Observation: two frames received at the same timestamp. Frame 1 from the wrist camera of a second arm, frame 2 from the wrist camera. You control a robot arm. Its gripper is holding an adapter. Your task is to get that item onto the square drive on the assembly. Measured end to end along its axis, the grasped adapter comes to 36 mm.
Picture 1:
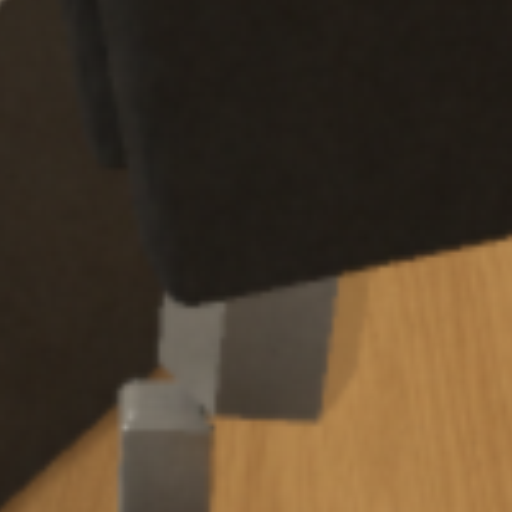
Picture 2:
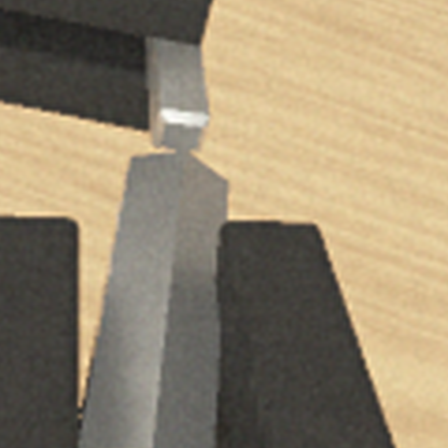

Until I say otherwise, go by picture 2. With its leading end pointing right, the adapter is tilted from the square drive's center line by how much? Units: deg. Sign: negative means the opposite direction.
8
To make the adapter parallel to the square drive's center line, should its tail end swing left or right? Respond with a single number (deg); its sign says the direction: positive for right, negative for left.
8
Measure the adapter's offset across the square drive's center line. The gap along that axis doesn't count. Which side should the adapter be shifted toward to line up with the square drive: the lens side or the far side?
the lens side
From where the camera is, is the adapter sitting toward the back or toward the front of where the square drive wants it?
back
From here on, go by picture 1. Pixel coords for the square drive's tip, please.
[166, 395]
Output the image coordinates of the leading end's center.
[256, 370]
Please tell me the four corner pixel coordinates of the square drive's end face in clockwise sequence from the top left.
[128, 378], [200, 379], [206, 414], [131, 413]
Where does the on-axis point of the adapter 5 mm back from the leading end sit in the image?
[263, 309]
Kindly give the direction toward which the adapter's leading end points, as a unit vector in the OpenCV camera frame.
[-0.04, 0.93, 0.37]
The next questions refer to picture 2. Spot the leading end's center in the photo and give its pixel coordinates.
[173, 186]
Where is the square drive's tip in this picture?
[180, 137]
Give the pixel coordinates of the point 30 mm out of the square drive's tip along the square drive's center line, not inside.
[200, 372]
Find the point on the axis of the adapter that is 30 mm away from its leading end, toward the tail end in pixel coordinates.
[144, 427]
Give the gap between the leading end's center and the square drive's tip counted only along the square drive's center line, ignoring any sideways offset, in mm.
2.0 mm
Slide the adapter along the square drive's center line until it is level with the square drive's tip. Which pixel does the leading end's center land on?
[172, 173]
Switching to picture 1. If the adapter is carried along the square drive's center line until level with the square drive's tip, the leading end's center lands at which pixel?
[255, 395]
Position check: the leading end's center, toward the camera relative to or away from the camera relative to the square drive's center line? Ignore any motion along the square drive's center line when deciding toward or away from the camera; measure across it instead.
away
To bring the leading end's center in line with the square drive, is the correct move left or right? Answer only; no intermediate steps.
left
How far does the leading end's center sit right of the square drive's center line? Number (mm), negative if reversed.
6.3
